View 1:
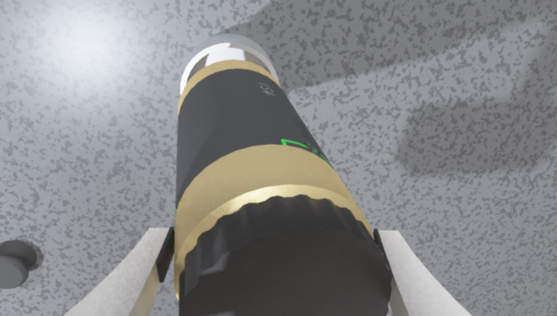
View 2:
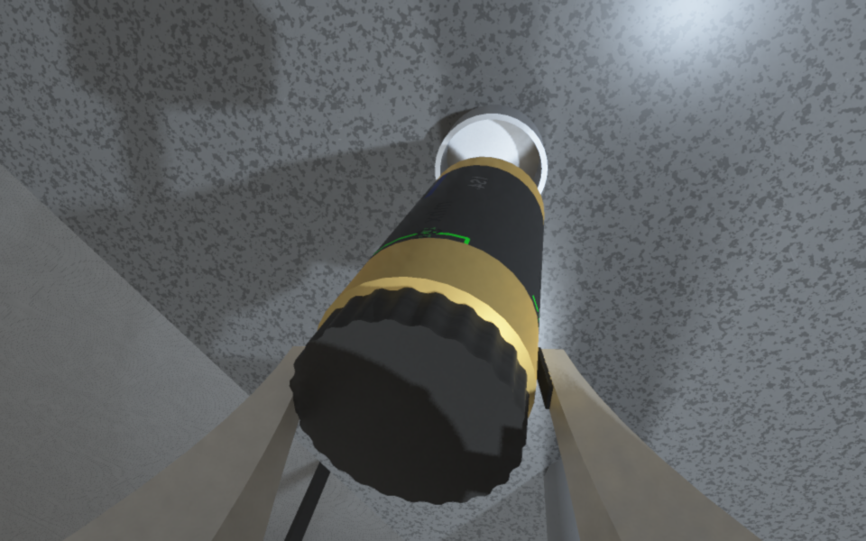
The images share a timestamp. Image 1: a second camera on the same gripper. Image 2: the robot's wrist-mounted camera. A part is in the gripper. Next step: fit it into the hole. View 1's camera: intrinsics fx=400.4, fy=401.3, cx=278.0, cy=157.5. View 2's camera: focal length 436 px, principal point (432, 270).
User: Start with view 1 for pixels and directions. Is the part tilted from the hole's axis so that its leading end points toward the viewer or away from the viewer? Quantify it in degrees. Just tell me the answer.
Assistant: 2° toward
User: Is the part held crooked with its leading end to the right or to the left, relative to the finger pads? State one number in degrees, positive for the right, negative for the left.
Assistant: -13
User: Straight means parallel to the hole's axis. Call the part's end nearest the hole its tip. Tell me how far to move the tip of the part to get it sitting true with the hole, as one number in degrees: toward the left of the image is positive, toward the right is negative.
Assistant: -4°
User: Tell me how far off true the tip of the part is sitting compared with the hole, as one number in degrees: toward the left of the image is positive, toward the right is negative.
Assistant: 4°
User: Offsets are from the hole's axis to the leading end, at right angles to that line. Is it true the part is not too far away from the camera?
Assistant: Yes
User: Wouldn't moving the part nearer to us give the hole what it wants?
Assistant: No
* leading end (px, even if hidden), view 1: (232, 111)
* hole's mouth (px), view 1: (231, 93)
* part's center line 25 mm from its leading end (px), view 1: (238, 132)
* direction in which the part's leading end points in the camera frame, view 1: [-0.21, -0.47, 0.86]
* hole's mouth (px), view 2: (490, 171)
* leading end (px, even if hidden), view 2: (484, 214)
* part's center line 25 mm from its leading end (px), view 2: (475, 235)
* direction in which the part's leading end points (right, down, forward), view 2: [0.24, -0.45, 0.86]
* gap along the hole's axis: 46.8 mm
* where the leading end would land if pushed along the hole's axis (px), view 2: (489, 182)
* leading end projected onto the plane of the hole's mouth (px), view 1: (230, 83)
